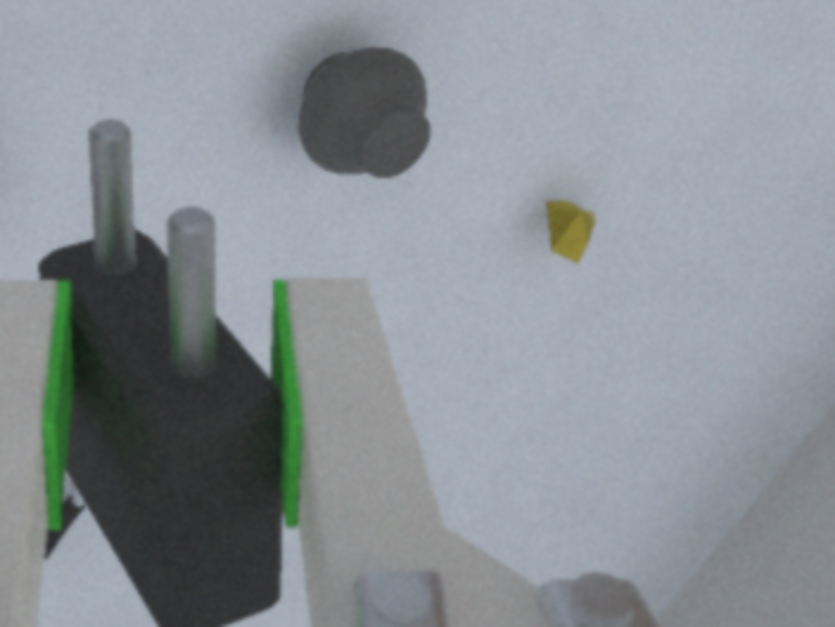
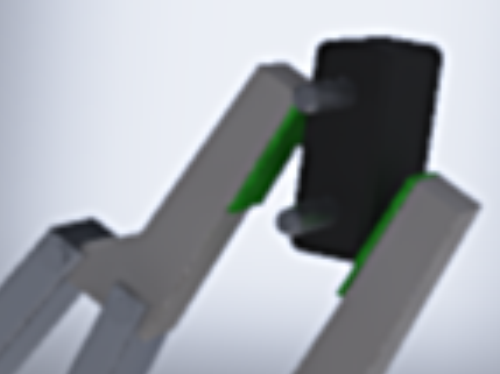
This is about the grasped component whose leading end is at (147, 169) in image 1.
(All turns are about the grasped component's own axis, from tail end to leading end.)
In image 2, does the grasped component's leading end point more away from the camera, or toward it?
Toward
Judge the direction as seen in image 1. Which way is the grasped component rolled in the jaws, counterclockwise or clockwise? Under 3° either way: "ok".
Counterclockwise
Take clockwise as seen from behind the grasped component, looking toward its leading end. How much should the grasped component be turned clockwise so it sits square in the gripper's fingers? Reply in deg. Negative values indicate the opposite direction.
-25
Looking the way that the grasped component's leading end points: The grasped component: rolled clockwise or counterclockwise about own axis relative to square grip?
Clockwise
